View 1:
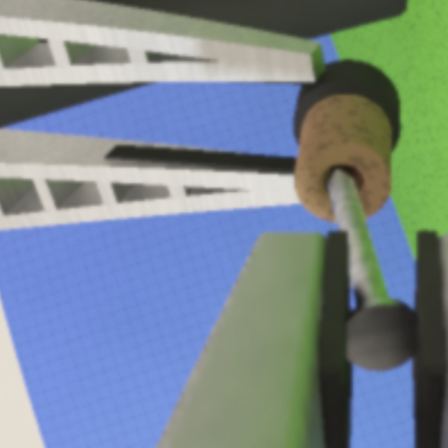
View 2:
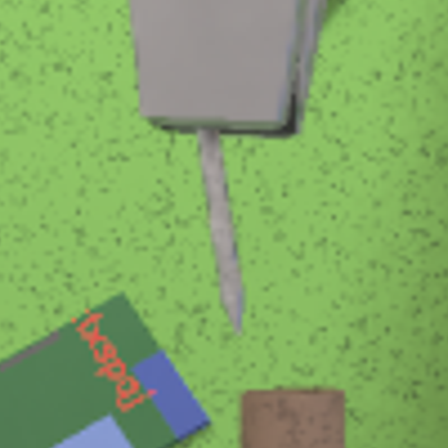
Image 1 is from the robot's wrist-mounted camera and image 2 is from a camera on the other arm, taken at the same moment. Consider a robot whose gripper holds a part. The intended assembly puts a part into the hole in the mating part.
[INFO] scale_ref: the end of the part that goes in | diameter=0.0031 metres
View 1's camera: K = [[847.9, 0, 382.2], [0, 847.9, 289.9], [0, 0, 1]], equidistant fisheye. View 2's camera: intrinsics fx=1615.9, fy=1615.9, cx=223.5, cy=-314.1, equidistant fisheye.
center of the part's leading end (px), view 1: (337, 170)
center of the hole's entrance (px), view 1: (342, 183)
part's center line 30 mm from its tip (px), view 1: (372, 299)
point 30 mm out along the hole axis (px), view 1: (332, 340)
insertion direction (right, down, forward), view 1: [0.00, -0.65, 0.76]
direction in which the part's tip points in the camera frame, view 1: [-0.15, -0.51, 0.85]
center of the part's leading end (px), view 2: (238, 335)
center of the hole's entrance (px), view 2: (292, 391)
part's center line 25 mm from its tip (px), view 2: (209, 148)
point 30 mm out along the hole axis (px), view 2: (288, 156)
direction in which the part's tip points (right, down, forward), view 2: [0.14, 0.85, -0.50]
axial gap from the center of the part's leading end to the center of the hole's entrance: 0.72 cm
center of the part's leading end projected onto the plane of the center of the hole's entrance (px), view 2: (239, 392)
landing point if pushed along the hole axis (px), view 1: (340, 140)

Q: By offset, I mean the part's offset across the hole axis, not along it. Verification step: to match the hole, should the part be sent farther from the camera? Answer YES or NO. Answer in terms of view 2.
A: NO

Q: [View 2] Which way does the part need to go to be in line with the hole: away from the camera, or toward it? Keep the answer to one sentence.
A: It needs to go toward the camera.

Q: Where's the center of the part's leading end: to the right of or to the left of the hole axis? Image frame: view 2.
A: left

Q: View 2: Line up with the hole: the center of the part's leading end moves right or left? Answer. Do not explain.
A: right

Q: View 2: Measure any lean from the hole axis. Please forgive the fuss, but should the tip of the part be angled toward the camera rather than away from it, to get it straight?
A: No

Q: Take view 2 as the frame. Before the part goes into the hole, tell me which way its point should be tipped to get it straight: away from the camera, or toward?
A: Away

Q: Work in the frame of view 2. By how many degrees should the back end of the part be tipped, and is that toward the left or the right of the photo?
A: 8°, toward the right.

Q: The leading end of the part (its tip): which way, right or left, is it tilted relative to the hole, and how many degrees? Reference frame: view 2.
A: Right, 8°

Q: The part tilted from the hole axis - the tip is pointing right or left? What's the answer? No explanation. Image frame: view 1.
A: left

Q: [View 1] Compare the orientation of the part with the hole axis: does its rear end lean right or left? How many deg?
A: right, 8 degrees
